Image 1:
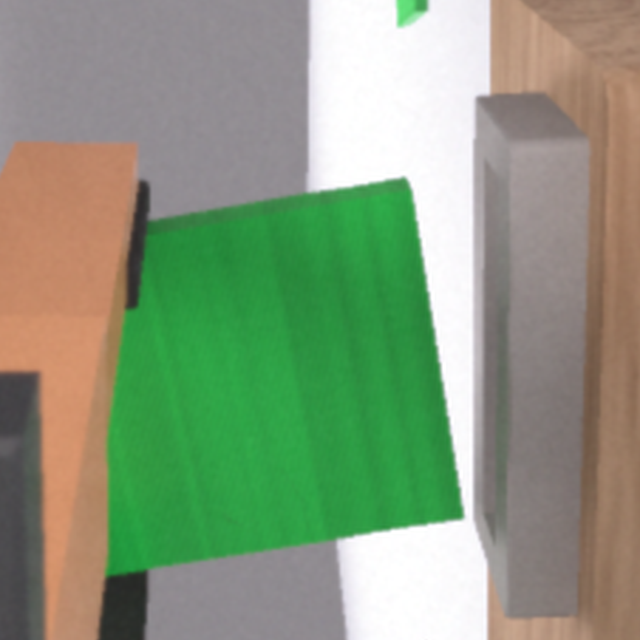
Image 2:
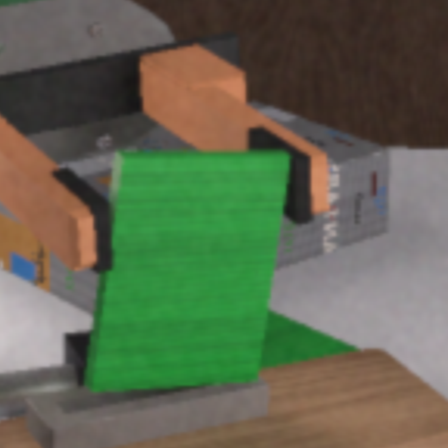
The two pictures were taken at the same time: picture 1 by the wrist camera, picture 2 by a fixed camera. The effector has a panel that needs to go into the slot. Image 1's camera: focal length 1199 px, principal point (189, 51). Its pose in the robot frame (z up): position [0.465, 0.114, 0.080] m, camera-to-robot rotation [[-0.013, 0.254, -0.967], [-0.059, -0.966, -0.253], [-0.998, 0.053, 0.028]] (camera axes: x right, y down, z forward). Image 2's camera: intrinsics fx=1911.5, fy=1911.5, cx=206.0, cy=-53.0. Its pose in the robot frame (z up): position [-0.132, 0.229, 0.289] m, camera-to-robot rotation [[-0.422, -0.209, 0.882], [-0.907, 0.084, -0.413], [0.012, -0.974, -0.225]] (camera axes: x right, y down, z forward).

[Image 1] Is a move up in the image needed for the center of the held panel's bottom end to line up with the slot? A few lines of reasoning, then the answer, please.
Leading end at (437, 351), slot at (489, 355)
Gap along the axis ≈ 5.4 mm
Pushed straight in, it lands at (476, 349)
Its miss has a component of 7.0 px up in the image
Scale that way ≈ 7.67 px/mm
Offset = 7.0 / 7.67 = 0.9 mm
Answer: no
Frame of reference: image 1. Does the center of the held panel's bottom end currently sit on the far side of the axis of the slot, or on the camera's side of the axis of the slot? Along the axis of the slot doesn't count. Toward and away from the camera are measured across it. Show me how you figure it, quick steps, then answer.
Image 1: leading end at (437, 351), slot at (489, 355)
Image 2: leading end at (172, 383), slot at (148, 390)
Let g be the gap along the axis, d the offset away from image 1's camera, and s the offset downward in image 1
s ≈ -0.9 mm
In image 1 it looks 7.0 mm out along the axis: 0.98 g + 0.2 d = 7.0
In image 2 it looks 6.5 mm across the axis (right is positive): 0.8 d + 0.61 s = 6.5
Solving: g = 5.3 mm, d = 8.8 mm
Answer: far side
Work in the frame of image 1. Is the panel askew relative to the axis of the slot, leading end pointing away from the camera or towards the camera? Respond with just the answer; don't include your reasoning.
towards
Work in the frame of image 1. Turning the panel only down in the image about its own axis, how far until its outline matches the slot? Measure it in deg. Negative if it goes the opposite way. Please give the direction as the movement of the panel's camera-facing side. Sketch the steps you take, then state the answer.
Across its leading end, its midline runs from (410, 181) to (462, 508)
Matched to the slot, that would run from (410, 182) to (462, 507)
So it's rolled about 0°
Answer: 0
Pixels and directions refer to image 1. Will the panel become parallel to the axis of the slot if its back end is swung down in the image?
no
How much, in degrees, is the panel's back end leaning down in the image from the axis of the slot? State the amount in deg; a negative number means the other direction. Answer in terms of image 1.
7
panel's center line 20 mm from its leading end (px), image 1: (295, 374)
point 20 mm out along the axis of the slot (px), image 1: (337, 362)
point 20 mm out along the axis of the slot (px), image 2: (149, 324)
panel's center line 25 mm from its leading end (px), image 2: (184, 297)
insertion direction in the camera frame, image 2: [-0.01, 0.97, 0.23]
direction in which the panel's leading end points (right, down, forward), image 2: [-0.14, 0.98, 0.17]
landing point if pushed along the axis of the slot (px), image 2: (172, 400)
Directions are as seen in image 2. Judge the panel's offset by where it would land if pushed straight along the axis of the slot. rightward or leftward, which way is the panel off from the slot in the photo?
rightward
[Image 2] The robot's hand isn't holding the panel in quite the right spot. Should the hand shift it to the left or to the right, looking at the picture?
It should shift it to the left.
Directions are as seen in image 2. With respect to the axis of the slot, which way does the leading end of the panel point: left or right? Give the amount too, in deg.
7° left
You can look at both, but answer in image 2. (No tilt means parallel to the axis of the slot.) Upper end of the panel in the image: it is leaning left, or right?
right
